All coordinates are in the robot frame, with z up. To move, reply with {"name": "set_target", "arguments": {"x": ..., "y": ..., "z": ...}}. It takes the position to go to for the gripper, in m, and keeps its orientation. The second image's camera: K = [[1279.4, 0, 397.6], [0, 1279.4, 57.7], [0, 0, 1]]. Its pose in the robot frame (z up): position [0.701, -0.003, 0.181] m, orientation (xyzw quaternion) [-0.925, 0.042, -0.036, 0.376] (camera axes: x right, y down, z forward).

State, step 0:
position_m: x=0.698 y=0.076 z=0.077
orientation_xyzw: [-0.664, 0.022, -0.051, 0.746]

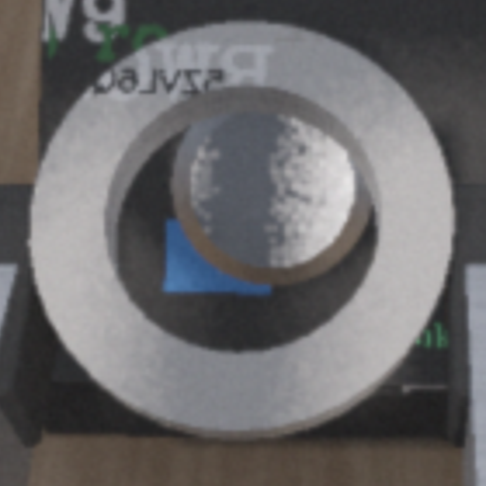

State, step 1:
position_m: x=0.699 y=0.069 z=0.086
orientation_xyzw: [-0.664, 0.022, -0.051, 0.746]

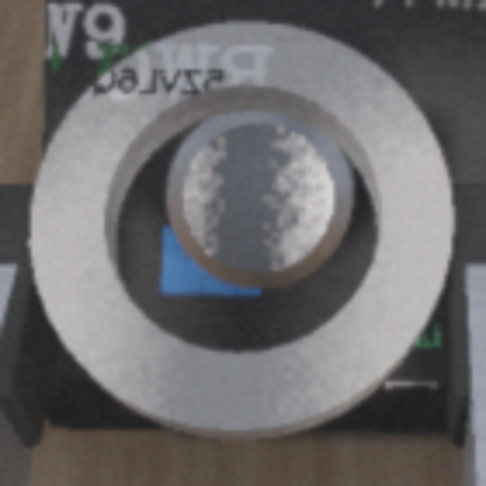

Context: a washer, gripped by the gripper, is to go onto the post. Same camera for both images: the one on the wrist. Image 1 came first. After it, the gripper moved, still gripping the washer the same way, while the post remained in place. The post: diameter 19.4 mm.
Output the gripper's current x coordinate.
0.699 m

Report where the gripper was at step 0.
x=0.698 y=0.076 z=0.077

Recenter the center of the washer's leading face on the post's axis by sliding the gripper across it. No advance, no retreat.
{"name": "set_target", "arguments": {"x": 0.699, "y": 0.070, "z": 0.087}}
